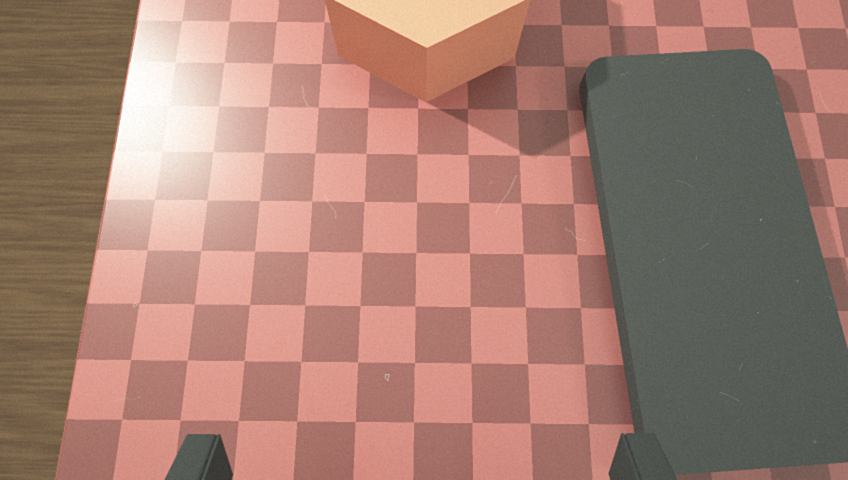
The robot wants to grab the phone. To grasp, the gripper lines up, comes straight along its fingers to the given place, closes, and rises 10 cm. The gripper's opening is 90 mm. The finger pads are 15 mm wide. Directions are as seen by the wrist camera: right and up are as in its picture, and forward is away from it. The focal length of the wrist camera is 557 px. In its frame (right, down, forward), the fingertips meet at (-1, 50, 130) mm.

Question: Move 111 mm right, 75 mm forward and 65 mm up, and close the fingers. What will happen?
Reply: It's held firmly, and lifts cleanly.

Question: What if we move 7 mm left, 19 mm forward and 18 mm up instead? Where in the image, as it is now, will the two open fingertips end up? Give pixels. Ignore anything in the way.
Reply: (223, 361) and (562, 361)

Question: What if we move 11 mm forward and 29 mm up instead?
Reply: (242, 324) and (599, 324)

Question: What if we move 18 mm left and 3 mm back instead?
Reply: (144, 459) and (539, 458)

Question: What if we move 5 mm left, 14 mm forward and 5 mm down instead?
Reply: (227, 455) and (577, 455)
